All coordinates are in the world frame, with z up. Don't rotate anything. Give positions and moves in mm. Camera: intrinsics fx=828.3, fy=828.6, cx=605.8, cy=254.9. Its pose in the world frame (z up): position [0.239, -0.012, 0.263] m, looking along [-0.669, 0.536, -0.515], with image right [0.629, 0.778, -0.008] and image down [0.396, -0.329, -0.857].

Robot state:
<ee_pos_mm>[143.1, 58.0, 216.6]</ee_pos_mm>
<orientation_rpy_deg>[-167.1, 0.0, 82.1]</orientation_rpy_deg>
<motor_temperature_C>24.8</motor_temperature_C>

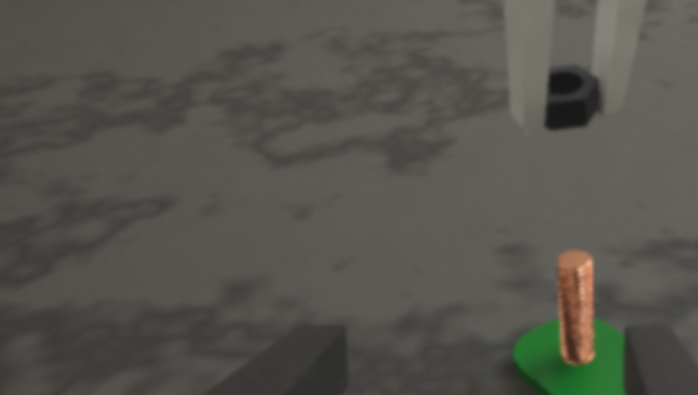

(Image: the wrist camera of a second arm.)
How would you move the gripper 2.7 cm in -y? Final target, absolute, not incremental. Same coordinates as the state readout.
[143.1, 31.0, 216.6]

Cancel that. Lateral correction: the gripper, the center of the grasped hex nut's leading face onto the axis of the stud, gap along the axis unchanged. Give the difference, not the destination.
[1.2, 0.0, 0.0]
